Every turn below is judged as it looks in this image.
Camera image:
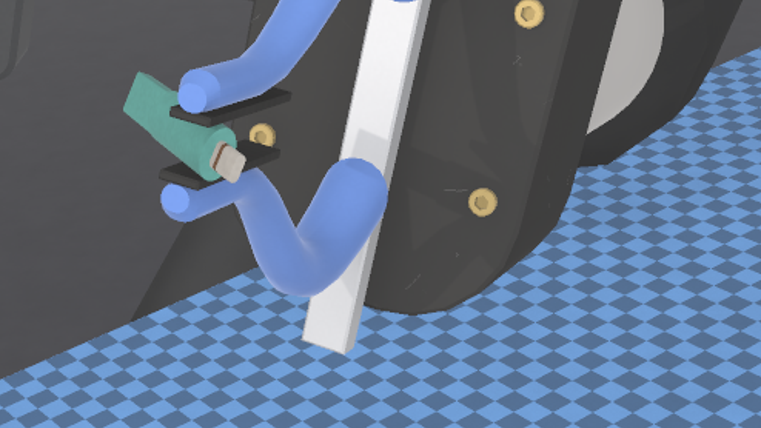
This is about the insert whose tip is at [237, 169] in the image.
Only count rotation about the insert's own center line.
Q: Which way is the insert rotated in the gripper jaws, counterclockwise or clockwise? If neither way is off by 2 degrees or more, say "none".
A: clockwise
